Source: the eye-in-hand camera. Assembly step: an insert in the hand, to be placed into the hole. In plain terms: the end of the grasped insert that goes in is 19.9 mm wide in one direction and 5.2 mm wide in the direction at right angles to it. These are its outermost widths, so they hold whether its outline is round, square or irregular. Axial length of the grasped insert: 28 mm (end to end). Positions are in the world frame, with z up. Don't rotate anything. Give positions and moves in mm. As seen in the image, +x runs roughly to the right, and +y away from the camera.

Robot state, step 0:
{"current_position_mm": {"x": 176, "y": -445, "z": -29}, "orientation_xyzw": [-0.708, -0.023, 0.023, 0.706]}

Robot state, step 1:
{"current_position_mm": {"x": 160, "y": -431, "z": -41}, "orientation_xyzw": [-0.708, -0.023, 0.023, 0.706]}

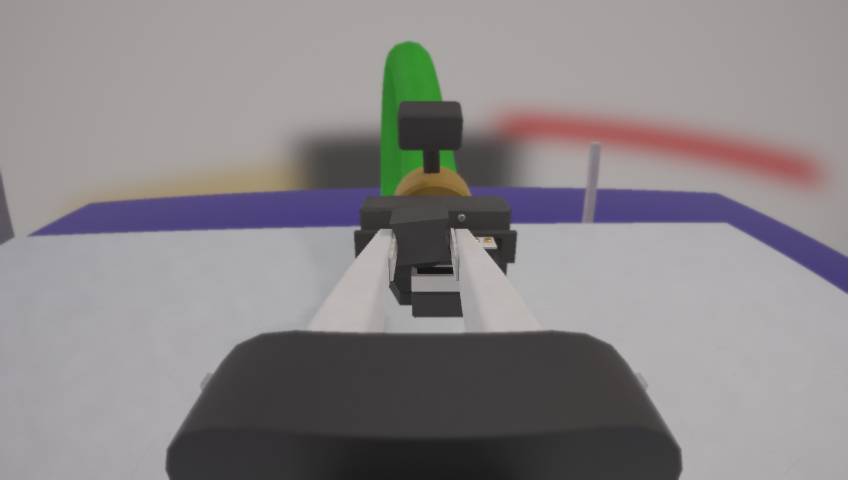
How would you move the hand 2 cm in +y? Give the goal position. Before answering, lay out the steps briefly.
Now at {"x": 160, "y": -431, "z": -41}
Move by {"x": 0, "y": 20, "z": 0}
x: 160 + 0 = 160
y: -431 + 20 = -411
z: -41 + 0 = -41
Answer: {"x": 160, "y": -411, "z": -41}

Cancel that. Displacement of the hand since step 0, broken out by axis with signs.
{"x": -16, "y": 14, "z": -12}

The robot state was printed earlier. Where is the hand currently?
{"x": 160, "y": -431, "z": -41}
